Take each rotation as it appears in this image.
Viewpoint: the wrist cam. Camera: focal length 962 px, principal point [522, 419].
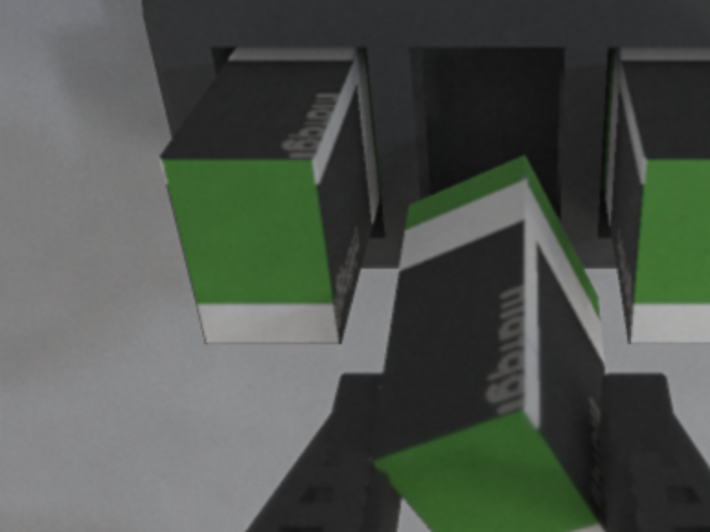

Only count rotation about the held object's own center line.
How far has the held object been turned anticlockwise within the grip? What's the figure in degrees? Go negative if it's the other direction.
25.5
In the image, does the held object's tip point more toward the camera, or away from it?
away
